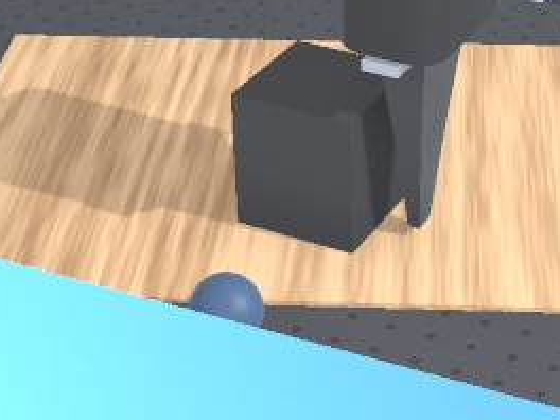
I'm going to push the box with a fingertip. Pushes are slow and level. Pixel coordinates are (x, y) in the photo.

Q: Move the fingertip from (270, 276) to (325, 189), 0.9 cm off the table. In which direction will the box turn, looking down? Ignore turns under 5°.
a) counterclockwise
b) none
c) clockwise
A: b
